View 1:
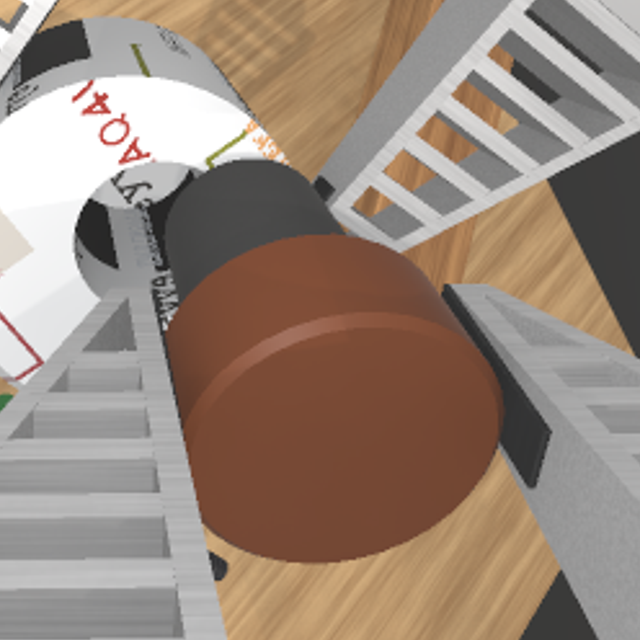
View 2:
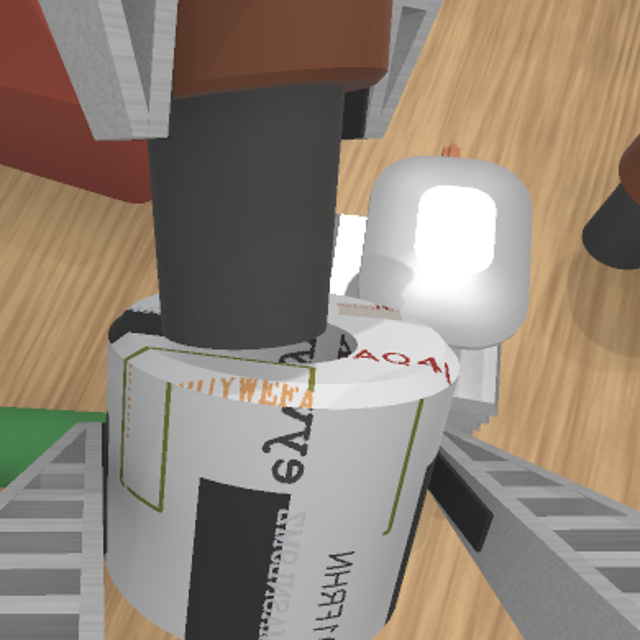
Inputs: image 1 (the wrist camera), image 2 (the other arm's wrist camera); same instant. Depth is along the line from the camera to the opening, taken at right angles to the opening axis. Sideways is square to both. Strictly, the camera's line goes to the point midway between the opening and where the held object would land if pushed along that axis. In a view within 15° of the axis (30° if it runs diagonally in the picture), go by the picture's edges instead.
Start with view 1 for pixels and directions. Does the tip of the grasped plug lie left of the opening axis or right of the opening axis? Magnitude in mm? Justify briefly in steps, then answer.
Tip at (243, 230), opening at (158, 241)
Gap along the axis ≈ 4.1 mm
Pushed straight in, it lands at (238, 219)
Its miss has a component of 82.6 px right
Scale that way ≈ 7.06 px/mm
Offset = 82.6 / 7.06 = 11.7 mm
=> 11.7 mm right
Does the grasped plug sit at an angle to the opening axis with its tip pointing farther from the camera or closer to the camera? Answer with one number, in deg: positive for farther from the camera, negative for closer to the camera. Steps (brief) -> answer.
If it were straight, the grasped plug would be seen about 25° from end-on
It's seen about 32° from end-on
Its tail end leans 32 - 25 = 7° farther from the camera, so its tip points closer to the camera
=> -7
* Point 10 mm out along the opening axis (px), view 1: (166, 271)
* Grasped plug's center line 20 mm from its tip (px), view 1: (279, 311)
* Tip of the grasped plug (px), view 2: (241, 327)
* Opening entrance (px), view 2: (274, 334)
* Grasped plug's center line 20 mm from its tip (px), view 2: (241, 175)
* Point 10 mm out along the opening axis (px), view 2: (282, 270)
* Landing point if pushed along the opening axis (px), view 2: (238, 355)
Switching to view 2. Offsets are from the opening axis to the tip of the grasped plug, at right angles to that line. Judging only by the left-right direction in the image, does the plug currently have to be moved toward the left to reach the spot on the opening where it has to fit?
No
